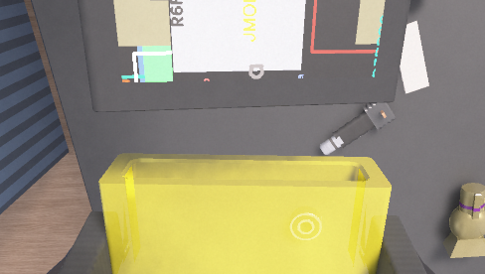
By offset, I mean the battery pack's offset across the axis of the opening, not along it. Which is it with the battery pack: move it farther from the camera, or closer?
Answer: Move it farther from the camera, 18.3 mm.
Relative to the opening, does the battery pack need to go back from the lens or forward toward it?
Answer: Back from the lens, 18.3 mm.
